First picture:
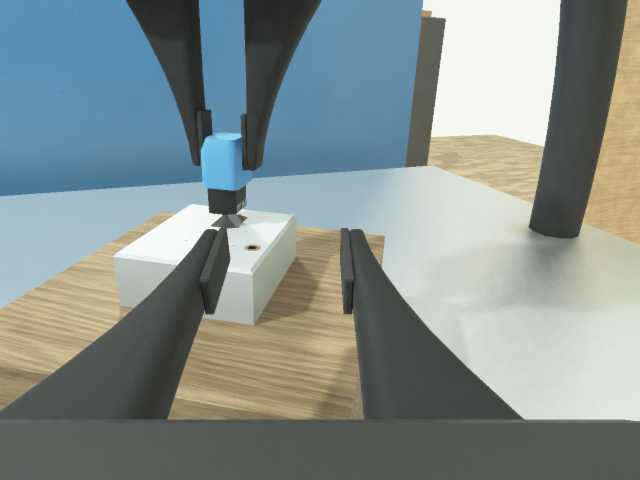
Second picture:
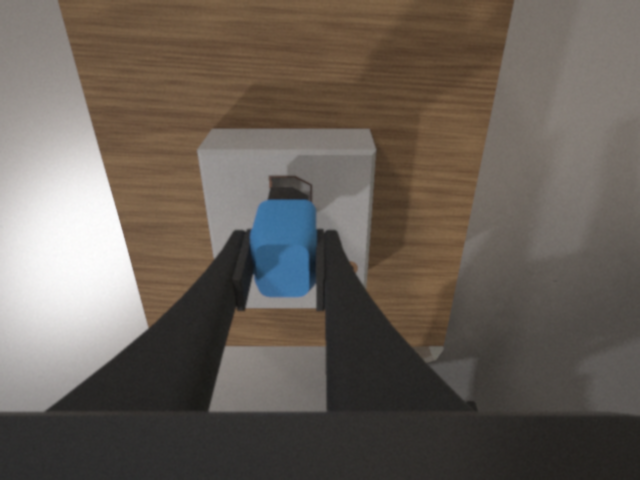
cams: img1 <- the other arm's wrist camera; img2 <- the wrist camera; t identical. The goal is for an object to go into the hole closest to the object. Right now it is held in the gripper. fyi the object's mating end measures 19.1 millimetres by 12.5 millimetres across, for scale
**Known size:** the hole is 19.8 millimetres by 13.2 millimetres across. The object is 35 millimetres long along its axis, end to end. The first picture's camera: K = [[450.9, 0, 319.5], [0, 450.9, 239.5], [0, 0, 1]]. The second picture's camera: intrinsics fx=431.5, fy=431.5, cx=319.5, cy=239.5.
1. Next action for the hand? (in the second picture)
It's lined up and straight, so guide it straight in.
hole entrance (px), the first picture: (230,220)
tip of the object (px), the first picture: (229,208)
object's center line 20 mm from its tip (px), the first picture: (227,168)
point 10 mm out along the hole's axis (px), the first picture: (229,201)
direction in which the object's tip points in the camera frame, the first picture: [-0.04, 0.92, 0.38]
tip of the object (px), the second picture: (290,212)
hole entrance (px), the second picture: (291,203)
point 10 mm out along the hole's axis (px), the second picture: (289,217)
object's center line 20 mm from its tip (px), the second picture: (286,243)
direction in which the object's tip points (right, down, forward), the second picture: [0.00, -0.52, 0.86]
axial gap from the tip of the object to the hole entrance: 6.4 mm
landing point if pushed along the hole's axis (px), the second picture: (291,204)
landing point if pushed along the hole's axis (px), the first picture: (229,221)
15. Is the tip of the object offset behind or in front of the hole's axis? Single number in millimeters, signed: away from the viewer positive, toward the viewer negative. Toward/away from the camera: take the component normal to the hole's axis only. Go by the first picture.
-0.2
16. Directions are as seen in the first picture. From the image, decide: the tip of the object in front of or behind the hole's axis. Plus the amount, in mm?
in front, 0.2 mm
